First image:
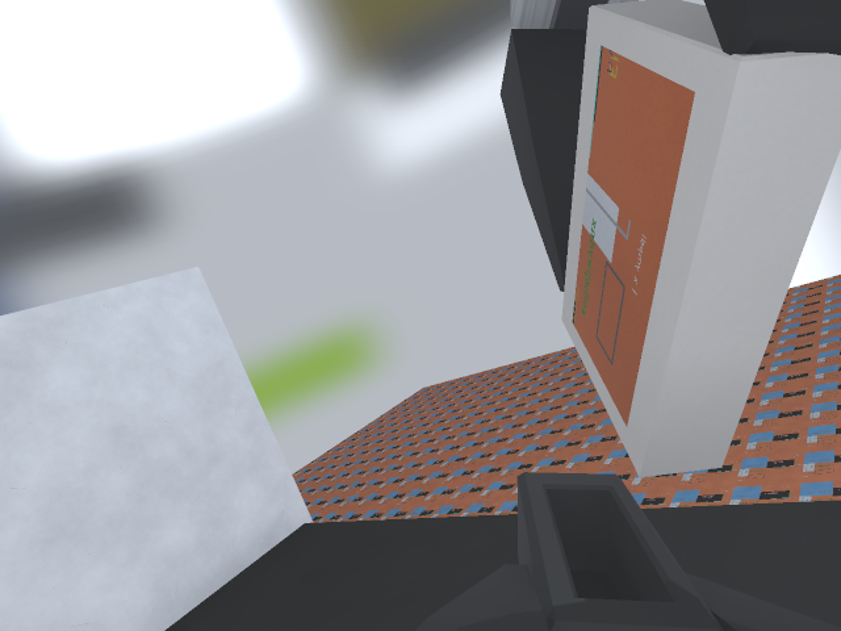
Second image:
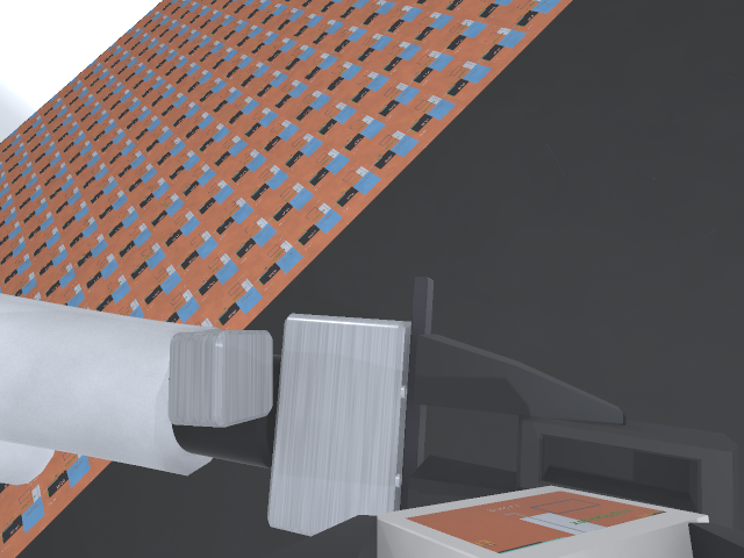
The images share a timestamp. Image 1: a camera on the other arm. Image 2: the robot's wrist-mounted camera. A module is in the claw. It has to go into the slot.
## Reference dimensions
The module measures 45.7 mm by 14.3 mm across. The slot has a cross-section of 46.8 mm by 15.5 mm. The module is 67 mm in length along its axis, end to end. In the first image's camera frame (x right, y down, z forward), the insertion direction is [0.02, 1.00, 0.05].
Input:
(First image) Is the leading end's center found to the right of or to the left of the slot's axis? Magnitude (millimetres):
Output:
right, 5.9 mm

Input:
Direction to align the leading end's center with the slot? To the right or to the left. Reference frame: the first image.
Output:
left

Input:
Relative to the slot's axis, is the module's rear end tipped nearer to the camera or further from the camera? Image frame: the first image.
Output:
nearer

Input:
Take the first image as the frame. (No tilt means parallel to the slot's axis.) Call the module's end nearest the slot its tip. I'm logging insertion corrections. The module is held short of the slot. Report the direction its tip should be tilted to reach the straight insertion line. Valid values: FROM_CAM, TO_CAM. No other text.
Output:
TO_CAM

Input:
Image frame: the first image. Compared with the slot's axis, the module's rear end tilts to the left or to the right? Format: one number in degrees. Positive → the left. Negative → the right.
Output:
-7

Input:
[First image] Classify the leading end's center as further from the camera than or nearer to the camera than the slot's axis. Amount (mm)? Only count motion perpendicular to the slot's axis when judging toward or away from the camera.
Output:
further, 3.7 mm

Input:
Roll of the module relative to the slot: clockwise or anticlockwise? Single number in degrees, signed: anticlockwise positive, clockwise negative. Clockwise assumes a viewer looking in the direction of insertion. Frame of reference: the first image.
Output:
9

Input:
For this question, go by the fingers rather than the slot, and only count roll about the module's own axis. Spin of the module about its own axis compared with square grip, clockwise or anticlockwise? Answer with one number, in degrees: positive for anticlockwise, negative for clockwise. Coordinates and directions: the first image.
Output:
1
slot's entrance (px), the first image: (597, 529)
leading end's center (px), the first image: (628, 382)
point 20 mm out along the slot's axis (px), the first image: (597, 434)
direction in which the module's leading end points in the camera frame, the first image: [0.07, 0.81, 0.57]
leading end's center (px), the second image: (622, 526)
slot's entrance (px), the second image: (614, 472)
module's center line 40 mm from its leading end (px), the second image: (521, 552)
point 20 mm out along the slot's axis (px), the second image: (614, 489)
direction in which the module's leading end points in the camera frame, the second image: [0.85, 0.12, 0.51]
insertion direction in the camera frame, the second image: [0.45, 0.12, 0.89]
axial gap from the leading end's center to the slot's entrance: 30.2 mm
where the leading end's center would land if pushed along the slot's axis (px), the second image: (622, 494)
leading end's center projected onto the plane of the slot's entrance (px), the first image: (627, 526)

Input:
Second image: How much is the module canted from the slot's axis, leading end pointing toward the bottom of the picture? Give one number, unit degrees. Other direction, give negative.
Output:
3

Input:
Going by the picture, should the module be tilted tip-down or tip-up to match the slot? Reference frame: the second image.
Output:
tip-up
